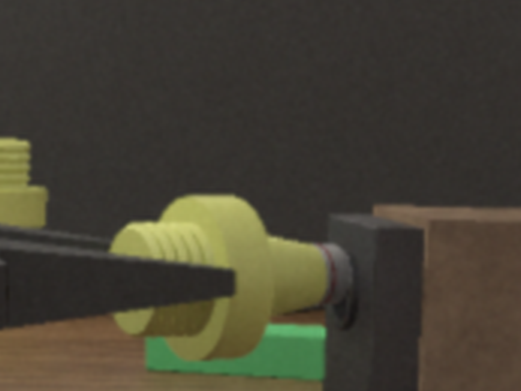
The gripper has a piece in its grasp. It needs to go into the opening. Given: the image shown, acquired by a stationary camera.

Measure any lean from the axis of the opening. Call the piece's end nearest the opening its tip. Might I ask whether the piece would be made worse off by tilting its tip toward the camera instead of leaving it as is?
No

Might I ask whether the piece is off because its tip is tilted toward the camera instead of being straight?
No

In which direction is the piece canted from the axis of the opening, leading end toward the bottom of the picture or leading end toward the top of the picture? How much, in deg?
up, 3 degrees

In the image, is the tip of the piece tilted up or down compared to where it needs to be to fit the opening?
up

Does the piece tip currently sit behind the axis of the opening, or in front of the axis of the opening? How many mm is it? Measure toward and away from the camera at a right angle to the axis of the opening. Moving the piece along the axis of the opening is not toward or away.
Unclear from this view: probably between 5.0 mm in front and 6.0 mm behind. I'd look again from closer, or from another side.

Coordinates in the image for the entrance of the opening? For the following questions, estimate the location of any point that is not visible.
(339, 290)

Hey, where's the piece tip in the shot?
(335, 274)

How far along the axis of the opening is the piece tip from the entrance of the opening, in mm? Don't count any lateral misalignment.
1.9 mm

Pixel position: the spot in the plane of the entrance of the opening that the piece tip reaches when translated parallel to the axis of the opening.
(343, 274)

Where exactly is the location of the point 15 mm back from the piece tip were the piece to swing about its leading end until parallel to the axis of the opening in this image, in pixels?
(273, 273)

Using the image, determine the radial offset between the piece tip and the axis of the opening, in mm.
4.8 mm
